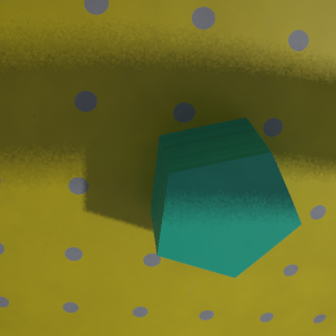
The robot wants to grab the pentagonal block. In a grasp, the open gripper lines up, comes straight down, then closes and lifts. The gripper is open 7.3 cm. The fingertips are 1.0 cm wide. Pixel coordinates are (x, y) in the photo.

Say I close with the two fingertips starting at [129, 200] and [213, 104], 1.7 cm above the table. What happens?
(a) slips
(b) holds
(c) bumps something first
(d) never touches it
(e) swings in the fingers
a
